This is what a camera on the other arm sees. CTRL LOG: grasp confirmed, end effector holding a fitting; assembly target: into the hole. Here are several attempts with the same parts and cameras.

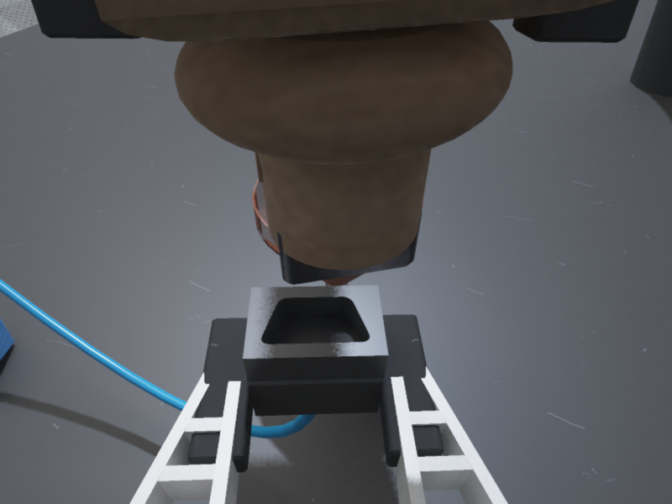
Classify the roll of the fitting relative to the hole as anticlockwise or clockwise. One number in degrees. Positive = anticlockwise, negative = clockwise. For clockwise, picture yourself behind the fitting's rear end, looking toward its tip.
10
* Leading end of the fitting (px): (343, 252)
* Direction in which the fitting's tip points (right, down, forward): [0.00, 0.72, 0.70]

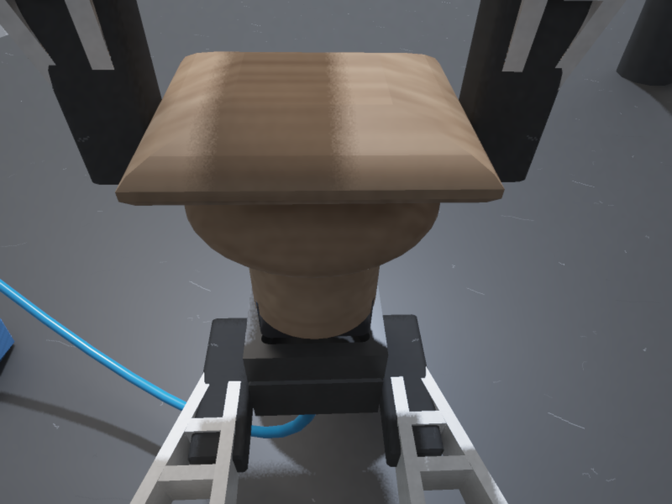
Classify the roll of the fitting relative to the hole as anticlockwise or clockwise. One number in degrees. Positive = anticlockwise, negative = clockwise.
0
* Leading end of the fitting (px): (315, 314)
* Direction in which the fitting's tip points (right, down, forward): [-0.02, 0.72, 0.70]

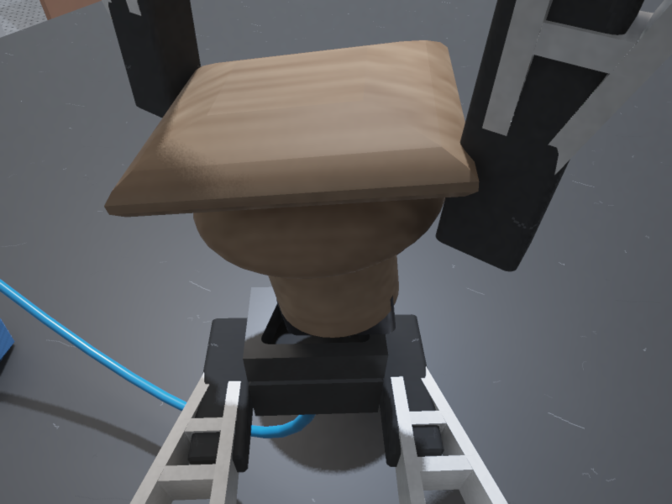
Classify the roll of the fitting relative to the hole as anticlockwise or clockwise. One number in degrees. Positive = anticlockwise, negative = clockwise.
-7
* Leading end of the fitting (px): (342, 312)
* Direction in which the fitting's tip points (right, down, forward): [0.14, 0.70, 0.70]
